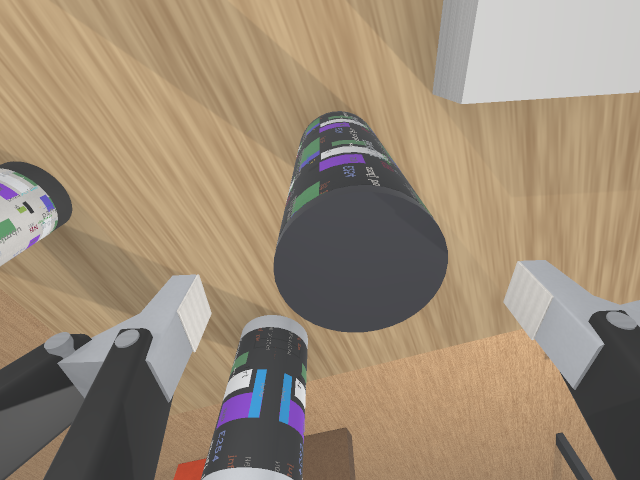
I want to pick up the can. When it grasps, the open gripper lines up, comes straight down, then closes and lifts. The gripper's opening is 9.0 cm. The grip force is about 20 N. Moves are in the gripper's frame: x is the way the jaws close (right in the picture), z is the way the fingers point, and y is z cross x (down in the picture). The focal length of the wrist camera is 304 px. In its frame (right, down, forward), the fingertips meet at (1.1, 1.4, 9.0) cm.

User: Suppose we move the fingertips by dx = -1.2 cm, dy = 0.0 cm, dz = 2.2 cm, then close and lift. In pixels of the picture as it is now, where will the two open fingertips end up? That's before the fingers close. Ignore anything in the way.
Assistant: (193, 255) and (442, 244)

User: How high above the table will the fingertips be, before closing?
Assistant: 11.7 cm

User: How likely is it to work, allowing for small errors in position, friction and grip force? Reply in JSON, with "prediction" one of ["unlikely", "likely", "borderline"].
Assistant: {"prediction": "likely"}

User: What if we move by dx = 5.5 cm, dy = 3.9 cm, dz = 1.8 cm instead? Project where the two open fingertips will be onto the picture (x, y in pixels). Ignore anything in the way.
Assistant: (375, 332) and (599, 324)

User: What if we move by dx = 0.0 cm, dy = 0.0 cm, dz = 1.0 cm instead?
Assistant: (215, 274) and (493, 262)
